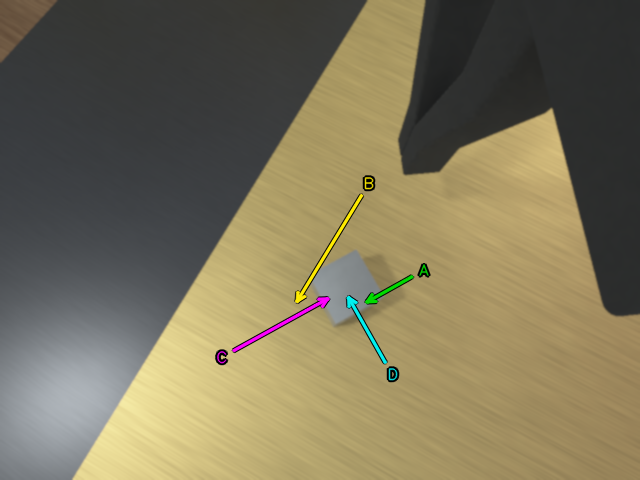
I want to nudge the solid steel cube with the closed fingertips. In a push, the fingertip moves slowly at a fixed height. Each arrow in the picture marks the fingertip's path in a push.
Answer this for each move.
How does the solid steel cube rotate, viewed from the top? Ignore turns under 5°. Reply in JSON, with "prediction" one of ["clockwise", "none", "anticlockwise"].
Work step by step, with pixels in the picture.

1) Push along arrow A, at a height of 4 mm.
Center of mass: (344, 289)
Path: (411, 276) to (367, 301)
Looking along the push, its line passes 10 mm left of the center of mass.
Pushing on the left turns it clockwise.
Answer: {"prediction": "clockwise"}
